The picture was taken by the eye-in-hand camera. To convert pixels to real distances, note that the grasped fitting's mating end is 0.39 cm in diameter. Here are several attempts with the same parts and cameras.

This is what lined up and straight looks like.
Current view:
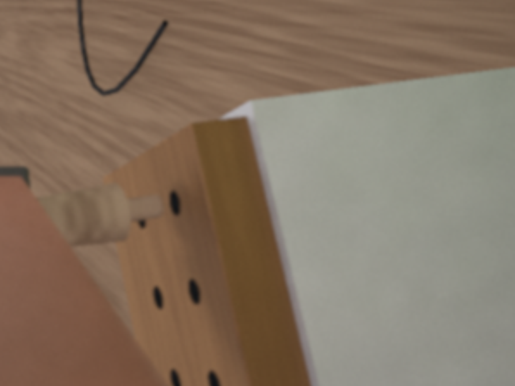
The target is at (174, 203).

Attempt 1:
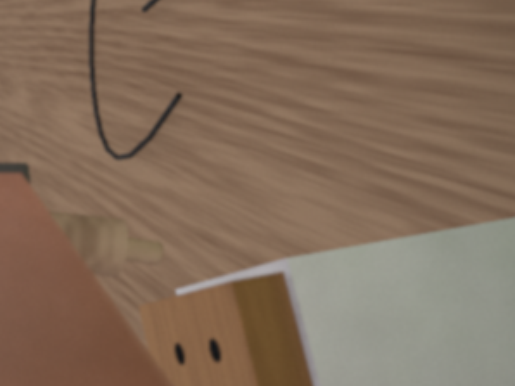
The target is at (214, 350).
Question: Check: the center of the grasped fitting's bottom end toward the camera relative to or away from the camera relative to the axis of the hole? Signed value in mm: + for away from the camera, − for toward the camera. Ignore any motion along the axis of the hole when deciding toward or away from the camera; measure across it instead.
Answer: -9.9
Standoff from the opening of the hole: 10.7 mm

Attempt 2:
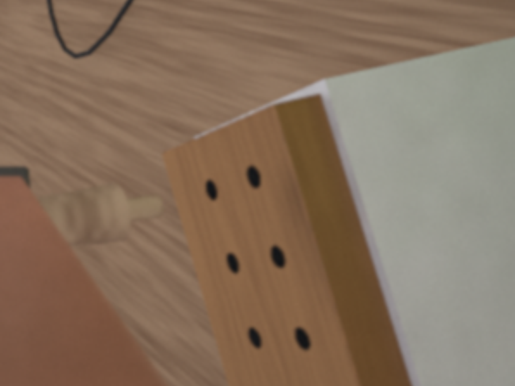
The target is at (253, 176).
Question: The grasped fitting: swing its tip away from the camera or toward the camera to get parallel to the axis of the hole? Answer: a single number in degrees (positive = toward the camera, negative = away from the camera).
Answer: -3
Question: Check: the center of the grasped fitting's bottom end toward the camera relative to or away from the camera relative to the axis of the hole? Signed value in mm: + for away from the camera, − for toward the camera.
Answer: -5.6
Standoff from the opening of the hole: 22.8 mm
